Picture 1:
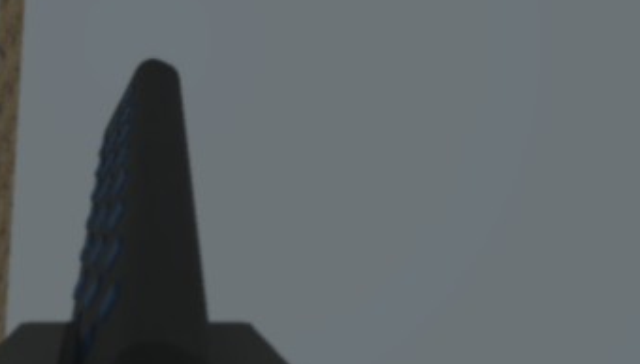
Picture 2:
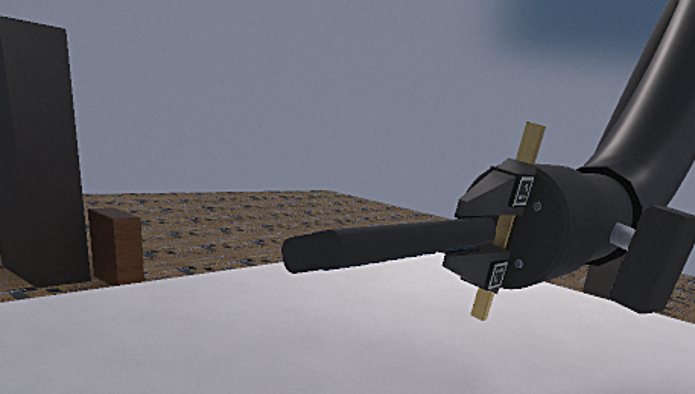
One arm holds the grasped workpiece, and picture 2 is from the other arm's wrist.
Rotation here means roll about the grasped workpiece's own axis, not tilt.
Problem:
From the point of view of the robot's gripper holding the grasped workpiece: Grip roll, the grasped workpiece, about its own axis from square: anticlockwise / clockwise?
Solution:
Clockwise

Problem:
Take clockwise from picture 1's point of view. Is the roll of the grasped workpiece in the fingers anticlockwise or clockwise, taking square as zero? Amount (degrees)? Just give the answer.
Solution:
26° clockwise
